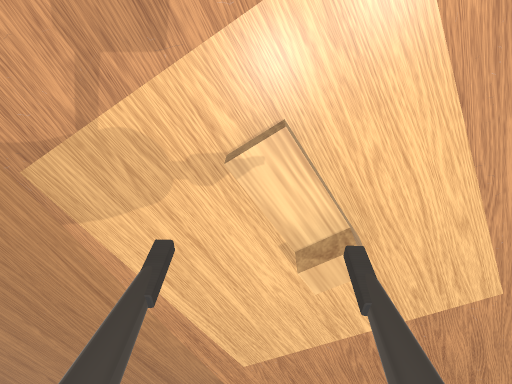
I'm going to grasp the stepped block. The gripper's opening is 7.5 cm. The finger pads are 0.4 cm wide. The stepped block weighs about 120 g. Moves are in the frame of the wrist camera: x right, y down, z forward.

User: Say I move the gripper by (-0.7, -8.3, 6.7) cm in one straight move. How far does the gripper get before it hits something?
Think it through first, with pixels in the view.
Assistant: Path of the gripper's tip: (258, 247) to (247, 104)
Height above the table: 13.2 cm to 3.1 cm
Nothing is in the way.
Answer: All the way
